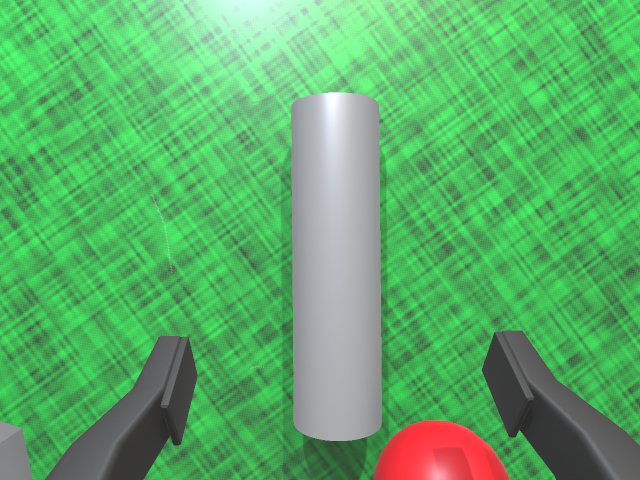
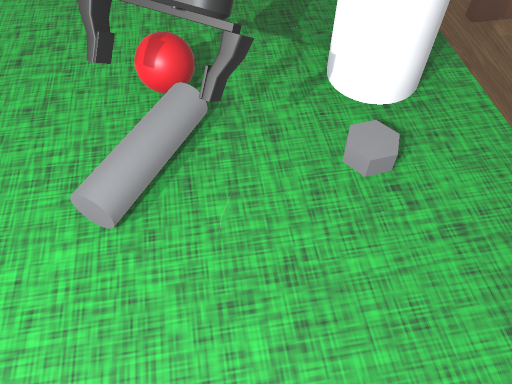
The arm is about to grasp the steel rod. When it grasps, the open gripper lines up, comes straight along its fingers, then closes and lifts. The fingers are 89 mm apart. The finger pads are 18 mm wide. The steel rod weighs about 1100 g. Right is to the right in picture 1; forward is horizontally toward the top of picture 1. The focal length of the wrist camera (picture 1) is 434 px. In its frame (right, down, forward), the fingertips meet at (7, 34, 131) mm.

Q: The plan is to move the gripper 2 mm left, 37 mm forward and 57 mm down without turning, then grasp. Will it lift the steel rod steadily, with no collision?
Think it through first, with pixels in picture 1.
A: Open fingertips: (224, 234) and (429, 232)
Their height above the table: 16 mm
Way in: clear.
The fingers overlap it by 32 mm from their tips.
Width at the pads: 37 mm
Once gripped, the pads press on it head-on.
Weight: about 1100 g
Center of mass: (336, 263)
The pads can hold that.
Answer: Yes.

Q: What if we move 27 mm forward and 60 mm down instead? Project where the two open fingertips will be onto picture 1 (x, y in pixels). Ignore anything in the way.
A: (229, 257) and (430, 255)
